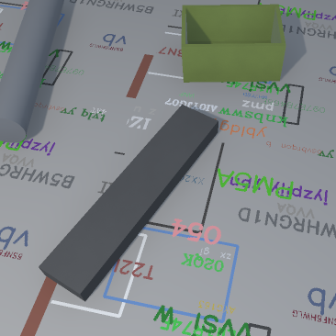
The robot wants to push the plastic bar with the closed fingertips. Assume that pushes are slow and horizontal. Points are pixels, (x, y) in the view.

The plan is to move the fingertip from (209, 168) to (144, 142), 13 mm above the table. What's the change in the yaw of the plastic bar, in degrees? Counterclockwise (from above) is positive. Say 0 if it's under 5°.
32
